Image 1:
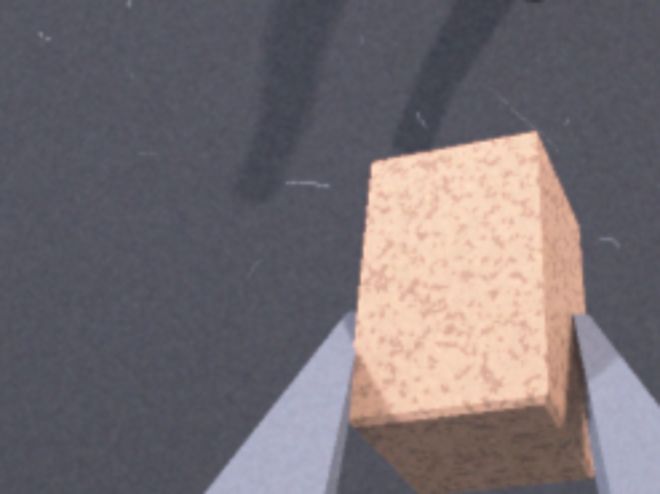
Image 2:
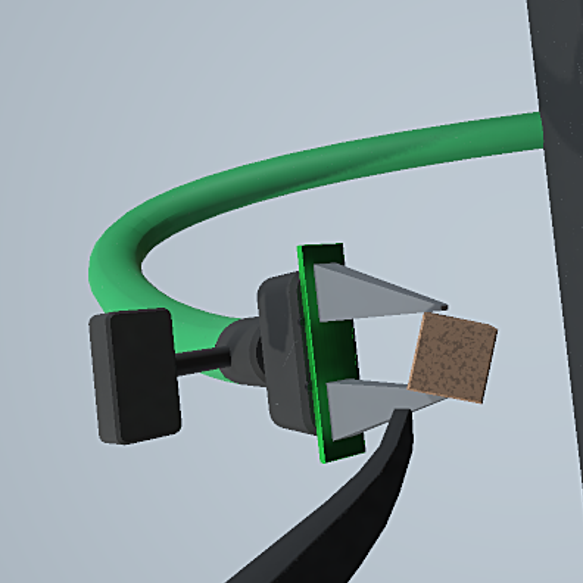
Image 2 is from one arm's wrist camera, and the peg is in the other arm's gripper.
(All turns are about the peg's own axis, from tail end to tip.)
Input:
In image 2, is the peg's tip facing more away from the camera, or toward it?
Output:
Toward

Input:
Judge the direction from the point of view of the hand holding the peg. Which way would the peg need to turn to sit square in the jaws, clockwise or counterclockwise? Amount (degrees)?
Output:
Clockwise, 19°

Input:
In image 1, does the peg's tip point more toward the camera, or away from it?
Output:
Away
